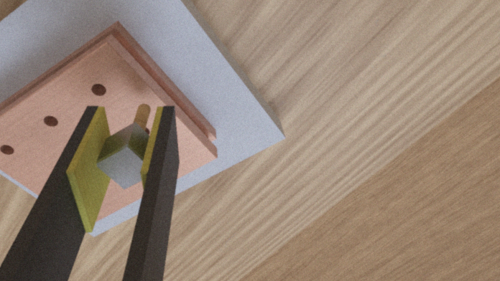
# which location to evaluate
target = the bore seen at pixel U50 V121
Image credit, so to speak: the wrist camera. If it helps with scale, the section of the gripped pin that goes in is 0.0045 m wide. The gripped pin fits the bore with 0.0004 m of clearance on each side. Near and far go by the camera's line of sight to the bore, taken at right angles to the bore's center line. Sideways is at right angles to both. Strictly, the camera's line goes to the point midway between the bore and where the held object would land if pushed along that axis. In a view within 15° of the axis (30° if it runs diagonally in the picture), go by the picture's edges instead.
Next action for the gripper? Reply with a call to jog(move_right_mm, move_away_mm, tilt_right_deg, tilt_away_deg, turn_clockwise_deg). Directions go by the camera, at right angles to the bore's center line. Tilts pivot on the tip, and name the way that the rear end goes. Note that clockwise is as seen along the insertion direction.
jog(-28.5, 24.3, 3, -1, 0)
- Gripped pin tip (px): (144, 108)
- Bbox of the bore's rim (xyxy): [43, 115, 58, 126]
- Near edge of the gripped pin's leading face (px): (146, 103)
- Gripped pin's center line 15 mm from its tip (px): (135, 136)
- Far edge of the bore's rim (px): (49, 126)
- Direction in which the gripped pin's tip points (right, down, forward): [0.00, -0.53, 0.85]
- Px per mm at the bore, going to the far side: 2.0

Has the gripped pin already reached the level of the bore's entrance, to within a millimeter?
No
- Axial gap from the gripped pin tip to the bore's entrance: 6.0 mm
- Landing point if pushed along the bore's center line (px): (146, 98)
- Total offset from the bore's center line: 37.4 mm
